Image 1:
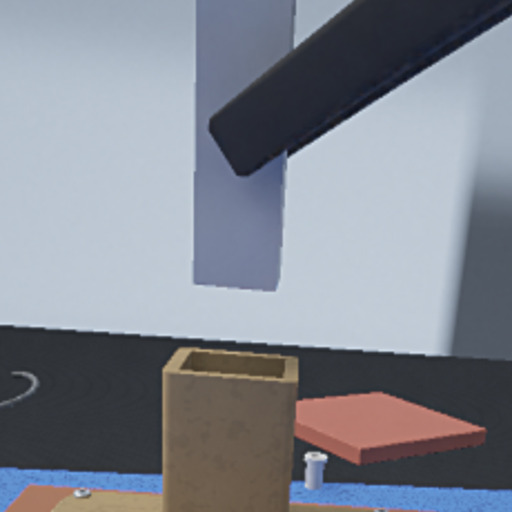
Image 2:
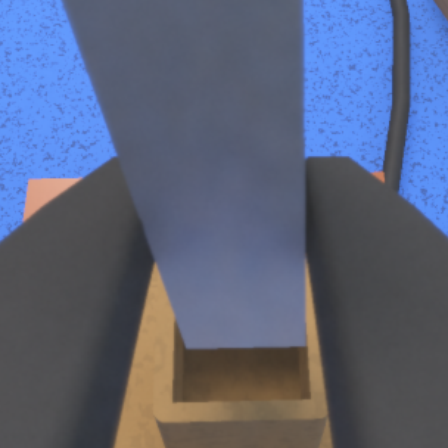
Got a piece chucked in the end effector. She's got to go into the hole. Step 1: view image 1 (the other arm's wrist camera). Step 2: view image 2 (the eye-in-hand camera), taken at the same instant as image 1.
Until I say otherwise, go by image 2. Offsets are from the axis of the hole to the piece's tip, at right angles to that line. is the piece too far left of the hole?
no
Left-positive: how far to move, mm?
1 mm
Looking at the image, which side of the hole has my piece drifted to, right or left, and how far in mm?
Right, 1 mm
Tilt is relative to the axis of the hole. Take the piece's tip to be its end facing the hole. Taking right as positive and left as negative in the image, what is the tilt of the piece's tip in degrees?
3°
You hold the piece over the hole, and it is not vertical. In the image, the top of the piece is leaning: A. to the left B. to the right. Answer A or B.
A
